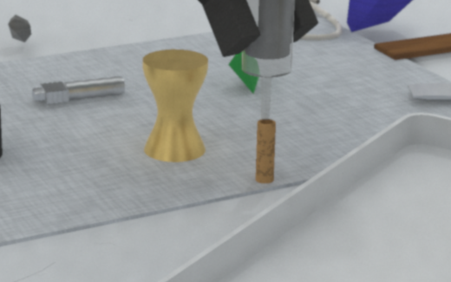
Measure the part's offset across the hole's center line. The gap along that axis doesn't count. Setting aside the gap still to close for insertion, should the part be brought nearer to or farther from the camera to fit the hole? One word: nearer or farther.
nearer
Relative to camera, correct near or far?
Near
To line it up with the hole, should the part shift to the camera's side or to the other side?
the camera's side
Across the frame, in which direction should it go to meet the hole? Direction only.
right
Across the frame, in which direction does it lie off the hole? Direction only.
left
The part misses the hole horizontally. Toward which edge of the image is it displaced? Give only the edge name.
left
